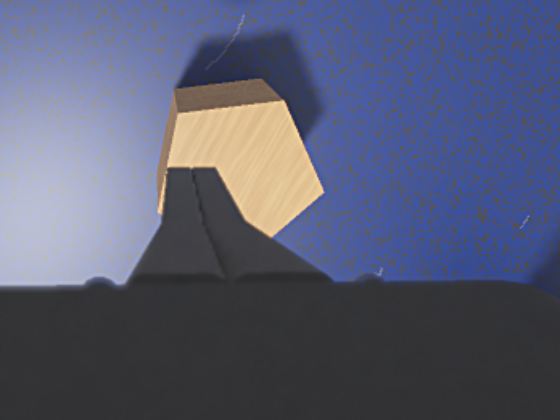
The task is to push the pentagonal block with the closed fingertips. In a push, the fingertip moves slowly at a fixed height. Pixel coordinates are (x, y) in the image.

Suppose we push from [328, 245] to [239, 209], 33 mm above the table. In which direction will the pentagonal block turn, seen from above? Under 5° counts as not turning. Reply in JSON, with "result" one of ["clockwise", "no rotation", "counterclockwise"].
{"result": "clockwise"}
